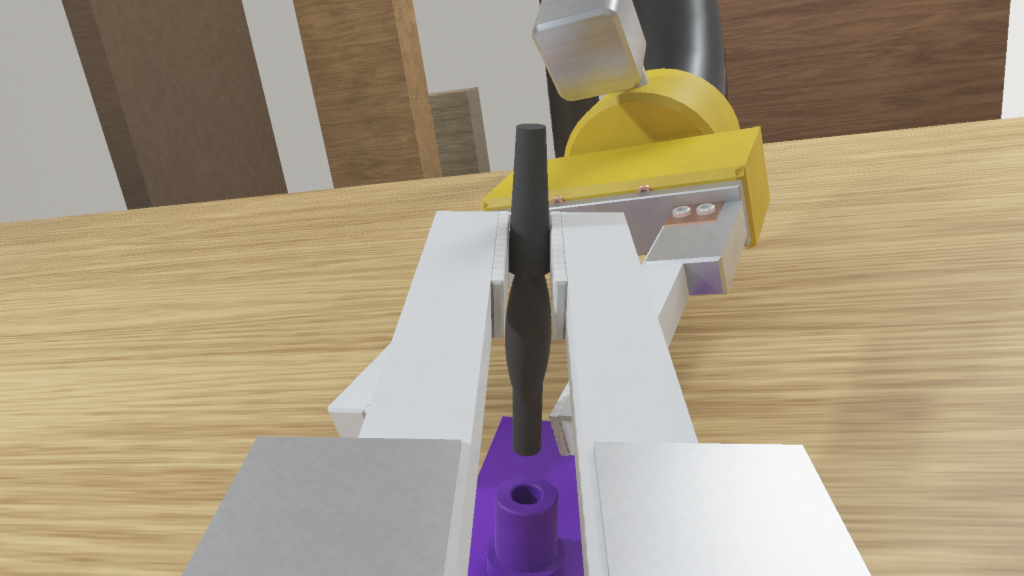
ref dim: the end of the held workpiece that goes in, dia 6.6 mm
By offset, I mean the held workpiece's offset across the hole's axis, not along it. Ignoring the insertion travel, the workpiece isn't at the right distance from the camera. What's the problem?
It's too far from the camera.
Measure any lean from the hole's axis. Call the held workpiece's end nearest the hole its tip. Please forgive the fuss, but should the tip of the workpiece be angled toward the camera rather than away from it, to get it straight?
Yes
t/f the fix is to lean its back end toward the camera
false
